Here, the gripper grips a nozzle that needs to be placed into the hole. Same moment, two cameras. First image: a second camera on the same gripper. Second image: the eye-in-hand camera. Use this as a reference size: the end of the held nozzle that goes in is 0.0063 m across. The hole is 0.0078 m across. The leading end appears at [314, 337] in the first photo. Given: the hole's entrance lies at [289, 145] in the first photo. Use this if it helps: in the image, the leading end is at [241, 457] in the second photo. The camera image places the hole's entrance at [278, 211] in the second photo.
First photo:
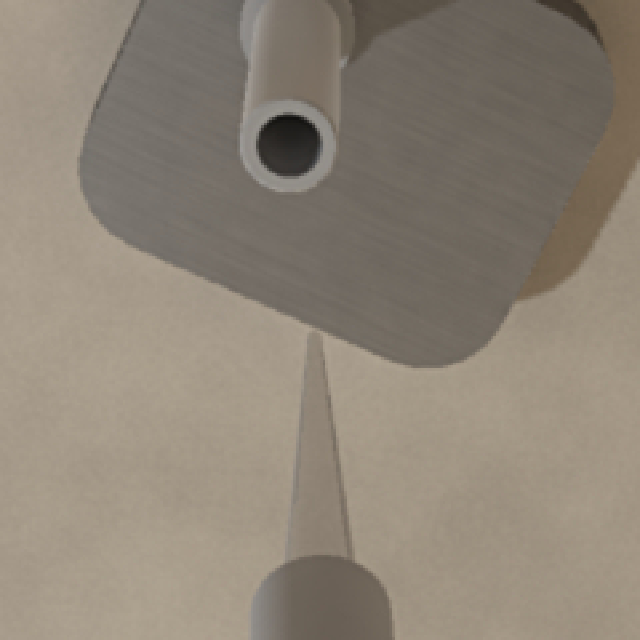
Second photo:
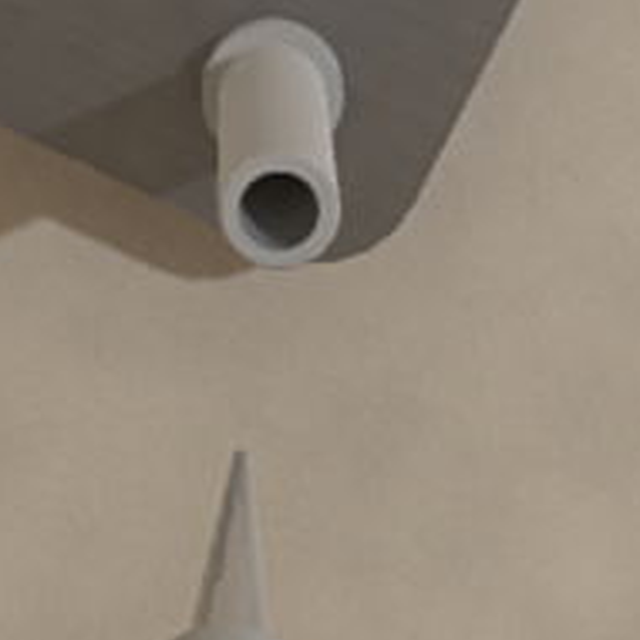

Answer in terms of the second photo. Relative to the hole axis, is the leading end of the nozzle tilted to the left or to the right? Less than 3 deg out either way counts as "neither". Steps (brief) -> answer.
Leading end at [241, 457]
30 mm back along its center line: [232, 586]
If it were straight, that would be at [242, 601]
The difference has a component of 9.3 px to the left
At about 15.08 px/mm, that's 9.3 / 15.08 = 0.6 mm
Its rear end leans asin(0.6 / 30) = 1° that way, so its leading end points to the right
Answer: neither
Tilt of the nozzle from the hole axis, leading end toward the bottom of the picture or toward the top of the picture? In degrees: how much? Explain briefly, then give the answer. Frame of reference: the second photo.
Leading end at [241, 457]
30 mm back along its center line: [232, 586]
If it were straight, that would be at [242, 601]
The difference has a component of 14.9 px toward the top of the picture
At about 14.07 px/mm, that's 14.9 / 14.07 = 1.1 mm
Its rear end leans asin(1.1 / 30) = 2° that way, so its leading end points toward the bottom of the picture
Answer: 2 deg down
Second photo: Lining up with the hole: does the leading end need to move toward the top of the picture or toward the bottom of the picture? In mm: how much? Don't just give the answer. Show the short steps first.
Leading end at [241, 457], hole at [278, 211]
Gap along the axis ≈ 67.2 mm
Pushed straight in, it lands at [239, 233]
Its miss has a component of 22.1 px toward the bottom of the picture
Scale that way ≈ 10.22 px/mm
Offset = 22.1 / 10.22 = 2.2 mm
Answer: 2.2 mm up
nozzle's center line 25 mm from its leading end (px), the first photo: [317, 455]
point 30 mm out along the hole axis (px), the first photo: [283, 229]
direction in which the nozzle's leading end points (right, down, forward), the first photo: [-0.05, -0.48, 0.87]
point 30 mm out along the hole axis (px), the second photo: [283, 296]
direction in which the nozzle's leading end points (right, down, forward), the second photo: [-0.01, -0.32, 0.95]
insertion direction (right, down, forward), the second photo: [-0.03, -0.36, 0.93]
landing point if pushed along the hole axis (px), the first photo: [321, 127]
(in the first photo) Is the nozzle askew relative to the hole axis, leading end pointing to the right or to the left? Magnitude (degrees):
1 deg left
